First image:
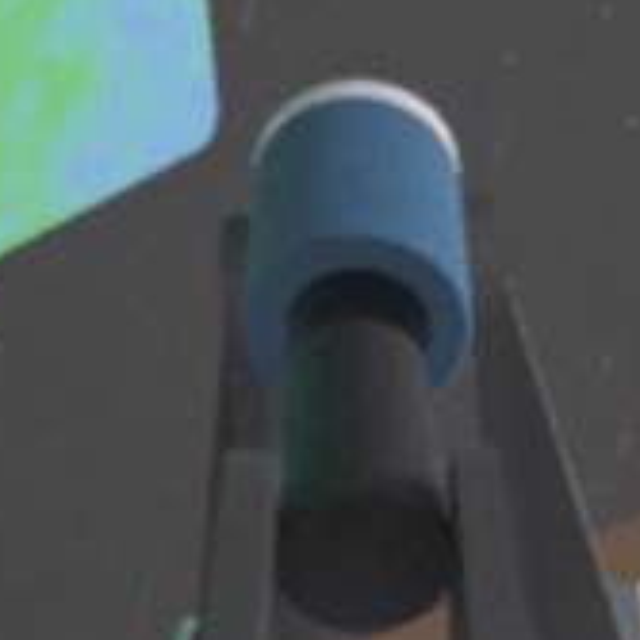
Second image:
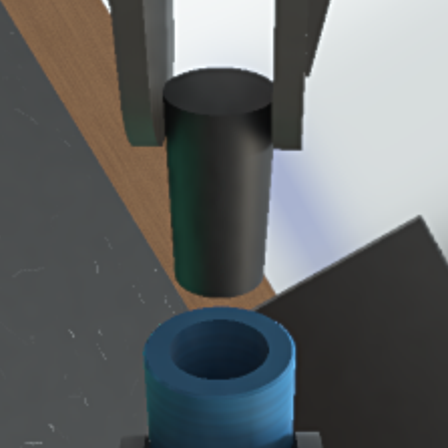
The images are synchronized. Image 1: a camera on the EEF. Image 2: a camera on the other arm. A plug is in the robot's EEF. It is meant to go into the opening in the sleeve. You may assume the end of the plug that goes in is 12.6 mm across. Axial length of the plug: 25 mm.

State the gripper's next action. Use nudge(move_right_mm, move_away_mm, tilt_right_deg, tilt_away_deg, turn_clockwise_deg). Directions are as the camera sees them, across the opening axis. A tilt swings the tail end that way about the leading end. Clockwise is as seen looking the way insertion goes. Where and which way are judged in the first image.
nudge(0.1, 2.4, -1, 0, 0)
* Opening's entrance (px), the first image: (357, 331)
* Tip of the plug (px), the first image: (356, 375)
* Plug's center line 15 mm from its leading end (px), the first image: (360, 483)
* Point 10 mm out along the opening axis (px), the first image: (357, 395)
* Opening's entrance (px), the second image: (219, 348)
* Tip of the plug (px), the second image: (219, 273)
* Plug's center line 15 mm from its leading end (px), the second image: (219, 169)
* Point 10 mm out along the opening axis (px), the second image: (218, 286)
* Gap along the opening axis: 10.6 mm
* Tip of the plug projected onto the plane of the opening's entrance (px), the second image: (220, 338)
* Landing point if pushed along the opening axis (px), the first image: (356, 308)
